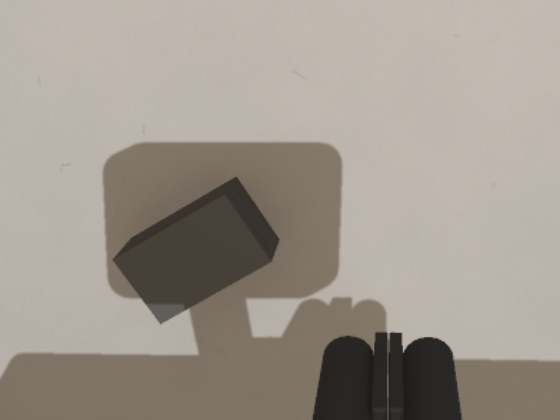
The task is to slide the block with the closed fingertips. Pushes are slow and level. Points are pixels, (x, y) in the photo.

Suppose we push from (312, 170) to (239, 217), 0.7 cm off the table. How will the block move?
It slides along with almost no turn.
